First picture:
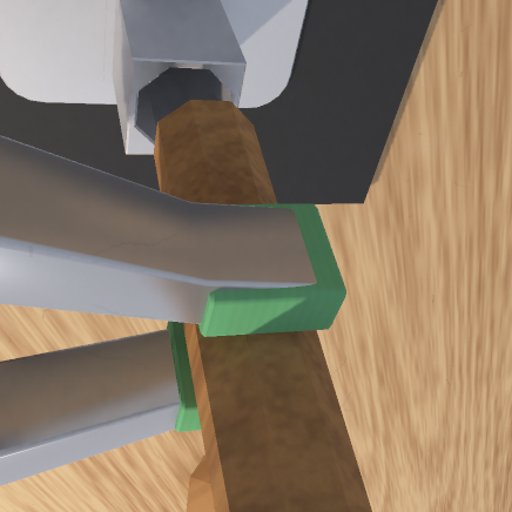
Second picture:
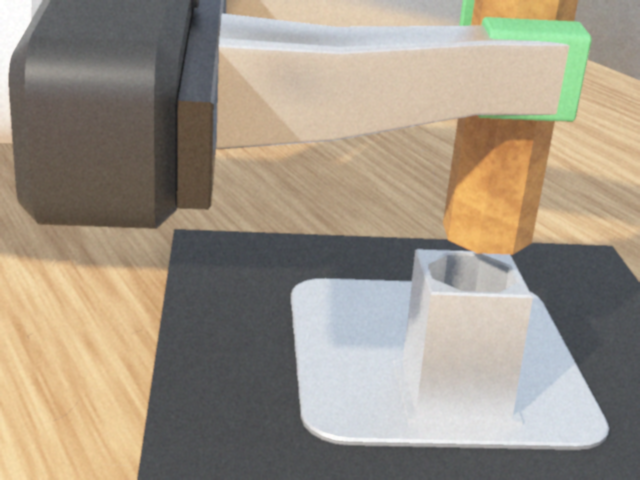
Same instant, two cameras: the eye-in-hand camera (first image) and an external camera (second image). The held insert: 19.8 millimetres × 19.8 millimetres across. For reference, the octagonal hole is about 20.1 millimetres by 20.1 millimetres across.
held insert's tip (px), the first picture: (203, 138)
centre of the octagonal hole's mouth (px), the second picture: (472, 271)

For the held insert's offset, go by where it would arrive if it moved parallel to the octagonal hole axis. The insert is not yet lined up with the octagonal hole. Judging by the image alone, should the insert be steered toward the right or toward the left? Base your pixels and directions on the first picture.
Toward the left

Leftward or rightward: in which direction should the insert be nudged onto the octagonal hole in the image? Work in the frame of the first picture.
Leftward
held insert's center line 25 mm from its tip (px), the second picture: (503, 135)
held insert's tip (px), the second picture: (486, 232)
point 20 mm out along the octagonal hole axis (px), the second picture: (483, 194)
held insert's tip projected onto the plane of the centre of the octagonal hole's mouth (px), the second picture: (481, 271)
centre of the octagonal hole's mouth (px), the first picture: (184, 111)

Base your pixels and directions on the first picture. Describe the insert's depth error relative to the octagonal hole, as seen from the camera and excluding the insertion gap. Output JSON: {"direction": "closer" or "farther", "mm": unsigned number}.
{"direction": "farther", "mm": 0.7}
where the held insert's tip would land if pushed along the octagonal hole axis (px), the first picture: (194, 110)
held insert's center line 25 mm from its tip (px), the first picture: (224, 228)

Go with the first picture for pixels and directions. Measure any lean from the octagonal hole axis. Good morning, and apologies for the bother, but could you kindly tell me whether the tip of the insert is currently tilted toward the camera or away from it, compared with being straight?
Toward

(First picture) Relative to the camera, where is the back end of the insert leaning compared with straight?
Away from the camera

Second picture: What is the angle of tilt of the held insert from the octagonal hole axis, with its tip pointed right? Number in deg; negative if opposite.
-1

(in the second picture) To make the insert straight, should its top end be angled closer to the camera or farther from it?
It should be angled farther from the camera.

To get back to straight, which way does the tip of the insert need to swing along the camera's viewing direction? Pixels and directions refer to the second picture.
Toward the camera

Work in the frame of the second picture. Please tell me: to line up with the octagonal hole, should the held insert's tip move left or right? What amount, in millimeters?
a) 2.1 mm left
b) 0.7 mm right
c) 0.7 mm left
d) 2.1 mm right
a

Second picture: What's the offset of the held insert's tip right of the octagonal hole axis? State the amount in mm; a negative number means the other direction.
+2.1
